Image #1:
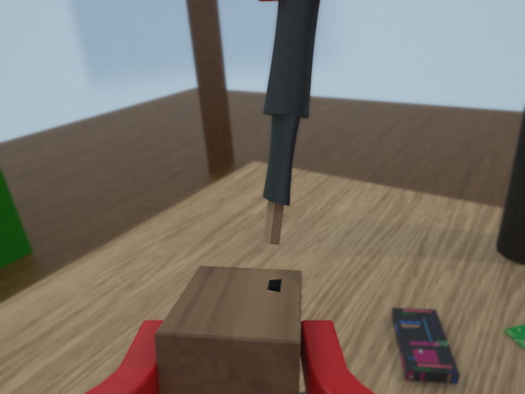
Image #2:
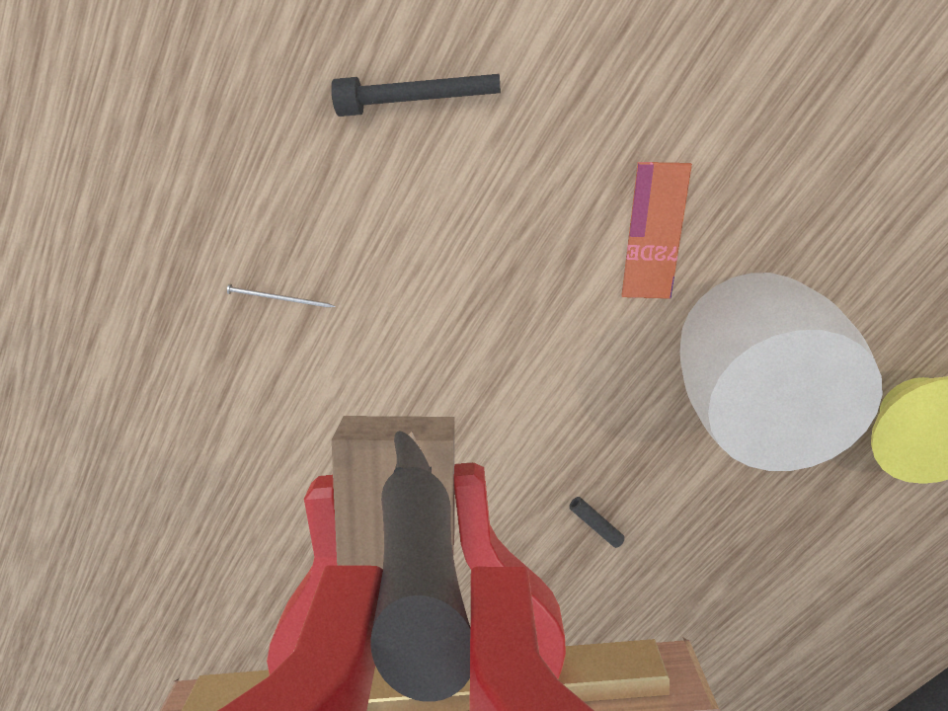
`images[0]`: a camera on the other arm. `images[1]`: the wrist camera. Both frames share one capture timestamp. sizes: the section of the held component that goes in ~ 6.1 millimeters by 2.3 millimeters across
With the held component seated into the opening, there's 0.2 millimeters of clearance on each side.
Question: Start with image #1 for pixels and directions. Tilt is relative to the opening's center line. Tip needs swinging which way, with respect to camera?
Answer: Away from the camera.
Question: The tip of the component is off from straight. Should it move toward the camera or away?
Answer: away
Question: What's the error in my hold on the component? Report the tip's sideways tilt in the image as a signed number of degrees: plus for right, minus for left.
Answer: -6.0°
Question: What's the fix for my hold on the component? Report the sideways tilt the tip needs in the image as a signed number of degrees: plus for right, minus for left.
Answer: 6.0°
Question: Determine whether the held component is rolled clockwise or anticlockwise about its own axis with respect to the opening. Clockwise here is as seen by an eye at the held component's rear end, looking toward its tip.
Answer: anticlockwise
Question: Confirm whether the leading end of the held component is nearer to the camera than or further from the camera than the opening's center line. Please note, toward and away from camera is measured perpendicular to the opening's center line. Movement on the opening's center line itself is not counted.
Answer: further
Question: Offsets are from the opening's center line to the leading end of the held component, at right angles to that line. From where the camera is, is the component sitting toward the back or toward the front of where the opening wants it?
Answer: back
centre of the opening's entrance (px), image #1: [274, 285]
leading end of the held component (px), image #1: [270, 241]
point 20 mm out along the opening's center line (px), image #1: [275, 203]
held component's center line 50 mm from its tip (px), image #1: [294, 42]
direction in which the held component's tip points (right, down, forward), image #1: [-0.11, 0.98, 0.15]
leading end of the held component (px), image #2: [413, 445]
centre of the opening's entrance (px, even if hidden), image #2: [424, 481]
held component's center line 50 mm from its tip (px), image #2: [418, 550]
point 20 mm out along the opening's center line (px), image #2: [418, 524]
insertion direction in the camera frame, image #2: [0.00, -0.27, 0.96]
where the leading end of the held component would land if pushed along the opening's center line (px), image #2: [415, 434]
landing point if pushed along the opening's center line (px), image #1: [270, 265]
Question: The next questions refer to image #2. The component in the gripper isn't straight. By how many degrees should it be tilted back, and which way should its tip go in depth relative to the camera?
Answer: 6.0°, tip toward the camera
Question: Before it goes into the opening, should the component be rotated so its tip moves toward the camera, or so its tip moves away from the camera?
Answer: It should be rotated so its tip moves toward the camera.
